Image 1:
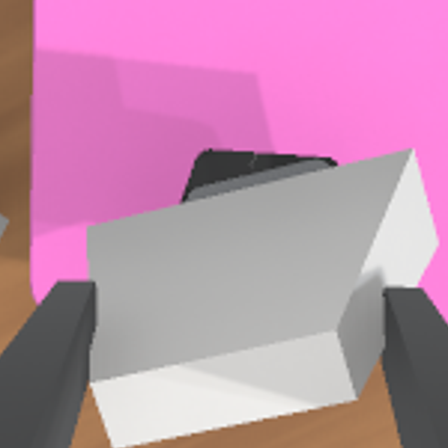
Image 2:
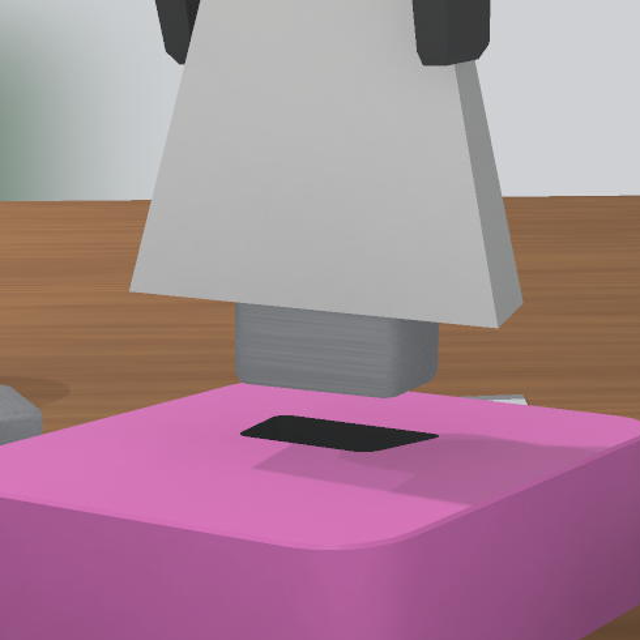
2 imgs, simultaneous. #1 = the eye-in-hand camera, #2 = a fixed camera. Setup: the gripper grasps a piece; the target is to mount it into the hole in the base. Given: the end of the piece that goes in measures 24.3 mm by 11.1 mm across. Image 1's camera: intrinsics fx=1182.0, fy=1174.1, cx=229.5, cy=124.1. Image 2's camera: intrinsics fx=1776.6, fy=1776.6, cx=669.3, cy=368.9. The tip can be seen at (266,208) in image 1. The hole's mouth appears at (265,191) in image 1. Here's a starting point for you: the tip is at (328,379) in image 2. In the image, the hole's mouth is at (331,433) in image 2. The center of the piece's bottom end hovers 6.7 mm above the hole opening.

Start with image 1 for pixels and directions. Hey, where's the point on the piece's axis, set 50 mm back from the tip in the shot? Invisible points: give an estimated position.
(223,384)
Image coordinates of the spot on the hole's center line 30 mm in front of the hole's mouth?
(267,283)
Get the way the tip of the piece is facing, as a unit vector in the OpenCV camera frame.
[0.11, -0.27, 0.95]
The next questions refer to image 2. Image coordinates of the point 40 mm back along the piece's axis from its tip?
(334,39)
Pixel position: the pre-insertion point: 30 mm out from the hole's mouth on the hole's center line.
(321,183)
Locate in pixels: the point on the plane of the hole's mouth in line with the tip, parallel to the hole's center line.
(330,433)
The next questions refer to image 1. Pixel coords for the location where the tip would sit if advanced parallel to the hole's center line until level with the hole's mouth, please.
(266,190)
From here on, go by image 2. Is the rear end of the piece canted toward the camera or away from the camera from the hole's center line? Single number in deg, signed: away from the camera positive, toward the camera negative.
-5
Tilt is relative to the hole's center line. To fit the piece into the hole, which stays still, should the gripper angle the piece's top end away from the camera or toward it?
Angle the top end 5 degrees away from the camera.
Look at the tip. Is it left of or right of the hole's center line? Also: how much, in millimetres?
Left, 0.1 mm
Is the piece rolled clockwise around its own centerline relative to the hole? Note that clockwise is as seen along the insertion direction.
No
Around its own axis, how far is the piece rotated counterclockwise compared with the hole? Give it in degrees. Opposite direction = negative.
20
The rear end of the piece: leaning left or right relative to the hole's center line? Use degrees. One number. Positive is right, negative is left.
3
